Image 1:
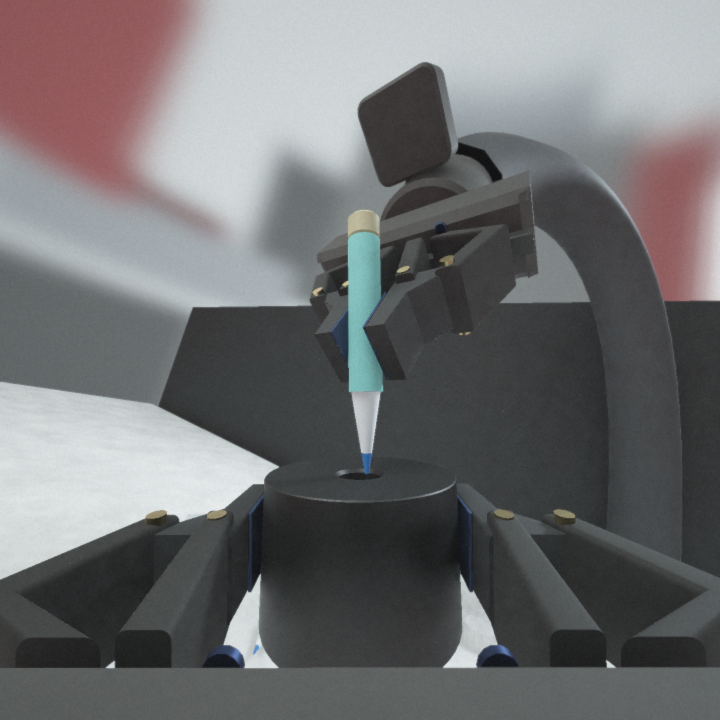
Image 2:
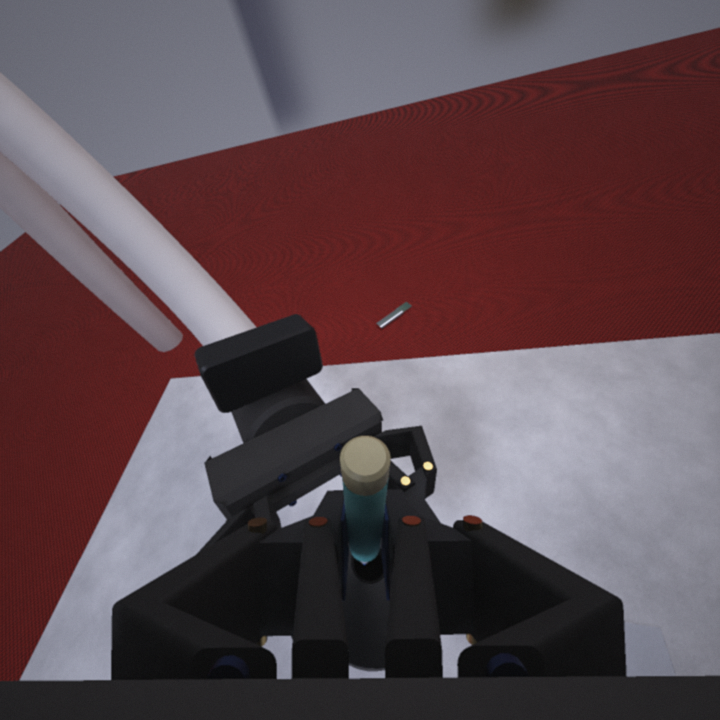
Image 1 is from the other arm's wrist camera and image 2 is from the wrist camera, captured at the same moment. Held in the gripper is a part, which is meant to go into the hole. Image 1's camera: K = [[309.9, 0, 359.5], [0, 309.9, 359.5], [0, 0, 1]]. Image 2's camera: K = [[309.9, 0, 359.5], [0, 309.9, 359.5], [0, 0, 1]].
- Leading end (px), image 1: (366, 473)
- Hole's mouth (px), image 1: (359, 473)
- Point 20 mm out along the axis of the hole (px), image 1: (359, 409)
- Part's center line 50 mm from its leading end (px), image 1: (364, 319)
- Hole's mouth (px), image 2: (369, 560)
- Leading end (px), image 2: (364, 563)
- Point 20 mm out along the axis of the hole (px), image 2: (370, 546)
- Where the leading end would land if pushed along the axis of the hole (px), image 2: (364, 563)
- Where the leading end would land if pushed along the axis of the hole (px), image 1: (366, 474)
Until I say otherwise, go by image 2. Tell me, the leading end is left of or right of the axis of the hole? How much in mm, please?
Left, 2.2 mm
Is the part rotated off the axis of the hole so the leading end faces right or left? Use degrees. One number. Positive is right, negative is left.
0
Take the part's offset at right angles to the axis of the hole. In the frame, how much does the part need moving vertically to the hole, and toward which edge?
0.9 mm, toward the top edge
